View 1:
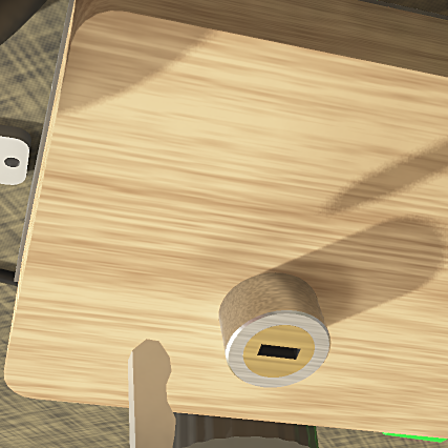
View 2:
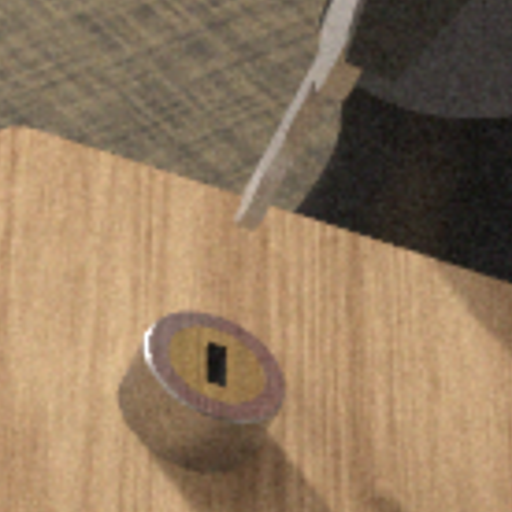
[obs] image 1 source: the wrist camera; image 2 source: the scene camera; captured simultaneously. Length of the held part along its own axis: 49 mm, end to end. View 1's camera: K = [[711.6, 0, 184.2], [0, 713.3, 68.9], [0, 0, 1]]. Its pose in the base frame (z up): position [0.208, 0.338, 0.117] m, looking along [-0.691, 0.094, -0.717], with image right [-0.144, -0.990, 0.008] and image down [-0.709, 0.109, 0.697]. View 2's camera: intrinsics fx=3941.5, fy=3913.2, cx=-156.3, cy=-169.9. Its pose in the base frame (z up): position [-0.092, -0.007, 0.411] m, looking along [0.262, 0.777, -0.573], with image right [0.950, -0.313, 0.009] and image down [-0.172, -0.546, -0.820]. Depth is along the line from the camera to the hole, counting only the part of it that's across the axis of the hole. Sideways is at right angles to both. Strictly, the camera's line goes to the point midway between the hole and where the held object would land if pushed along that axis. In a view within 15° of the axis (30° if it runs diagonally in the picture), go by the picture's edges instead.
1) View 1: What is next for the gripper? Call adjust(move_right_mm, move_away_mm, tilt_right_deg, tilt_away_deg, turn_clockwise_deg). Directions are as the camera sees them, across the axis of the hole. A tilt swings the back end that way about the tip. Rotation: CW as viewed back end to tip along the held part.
adjust(22.6, 11.5, 0, 0, -5)
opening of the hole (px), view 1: [278, 351]
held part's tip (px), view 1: [150, 345]
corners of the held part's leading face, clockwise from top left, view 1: [146, 338], [159, 341], [154, 351], [142, 349]
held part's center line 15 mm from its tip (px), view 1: [155, 422]
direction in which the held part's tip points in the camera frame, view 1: [-0.09, -0.45, 0.89]
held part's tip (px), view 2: [244, 223]
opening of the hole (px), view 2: [216, 364]
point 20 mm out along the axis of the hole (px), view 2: [275, 258]
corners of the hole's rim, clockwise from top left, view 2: [206, 341], [227, 347], [226, 388], [205, 381]
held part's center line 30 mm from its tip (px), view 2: [330, 63]
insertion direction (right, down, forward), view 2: [-0.32, 0.76, 0.57]
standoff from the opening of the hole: 3.9 mm
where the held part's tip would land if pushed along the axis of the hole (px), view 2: [233, 243]
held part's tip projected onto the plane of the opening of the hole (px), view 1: [149, 328]
